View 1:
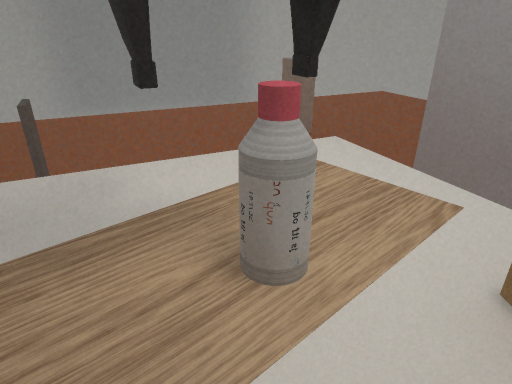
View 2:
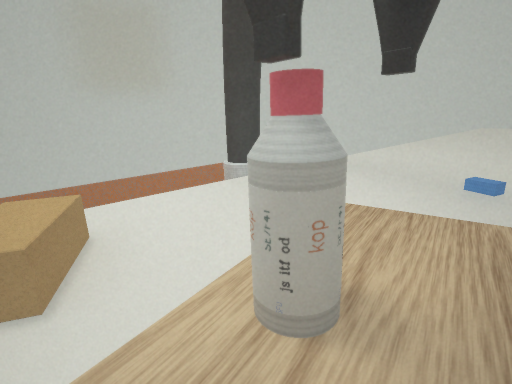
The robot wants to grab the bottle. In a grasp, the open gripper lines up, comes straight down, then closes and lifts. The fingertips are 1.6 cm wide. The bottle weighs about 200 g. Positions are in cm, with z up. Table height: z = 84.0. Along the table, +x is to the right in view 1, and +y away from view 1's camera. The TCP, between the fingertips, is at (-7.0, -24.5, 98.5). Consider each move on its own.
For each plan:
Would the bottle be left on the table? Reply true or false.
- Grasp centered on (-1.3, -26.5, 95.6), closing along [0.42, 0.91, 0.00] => true
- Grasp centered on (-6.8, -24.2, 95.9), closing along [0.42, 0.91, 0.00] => true
